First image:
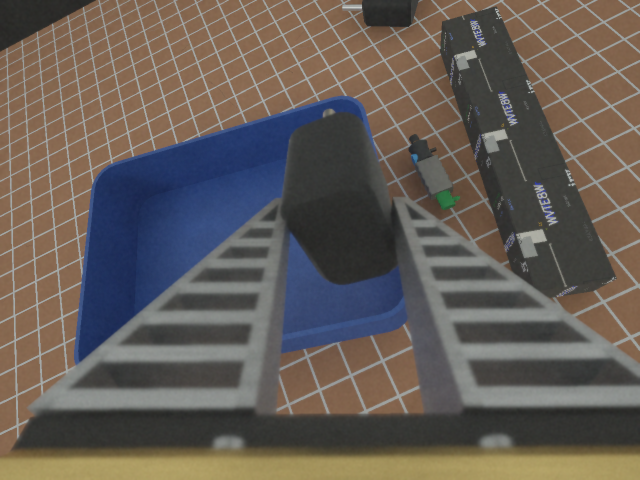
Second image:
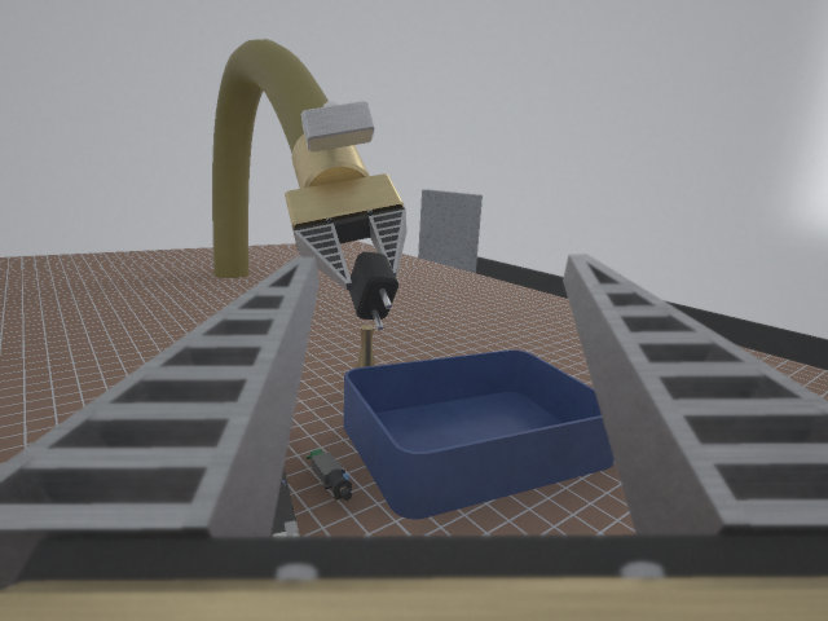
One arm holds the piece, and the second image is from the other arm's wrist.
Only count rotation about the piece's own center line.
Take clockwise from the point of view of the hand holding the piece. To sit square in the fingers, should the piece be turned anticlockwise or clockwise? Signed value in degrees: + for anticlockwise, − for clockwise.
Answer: -22
